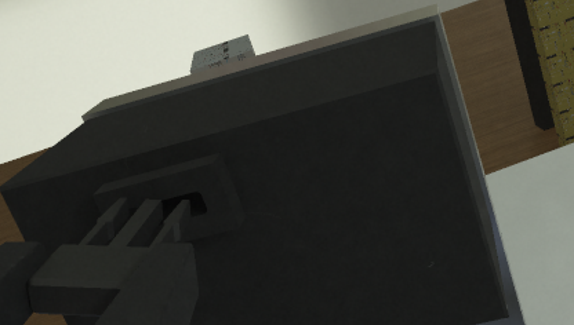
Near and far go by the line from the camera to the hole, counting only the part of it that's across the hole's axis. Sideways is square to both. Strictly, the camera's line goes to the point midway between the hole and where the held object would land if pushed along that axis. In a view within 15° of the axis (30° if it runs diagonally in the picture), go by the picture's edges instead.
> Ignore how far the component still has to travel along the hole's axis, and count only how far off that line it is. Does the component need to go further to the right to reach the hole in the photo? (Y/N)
Y
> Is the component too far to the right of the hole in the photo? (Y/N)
N
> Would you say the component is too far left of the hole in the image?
Yes
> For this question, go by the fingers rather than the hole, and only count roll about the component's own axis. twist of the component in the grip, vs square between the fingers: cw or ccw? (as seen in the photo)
cw
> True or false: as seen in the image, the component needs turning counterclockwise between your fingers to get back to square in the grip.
True
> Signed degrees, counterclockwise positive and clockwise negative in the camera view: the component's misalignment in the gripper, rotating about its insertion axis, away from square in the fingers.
-2°
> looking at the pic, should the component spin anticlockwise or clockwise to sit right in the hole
anticlockwise
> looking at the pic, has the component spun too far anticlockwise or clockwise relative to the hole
clockwise
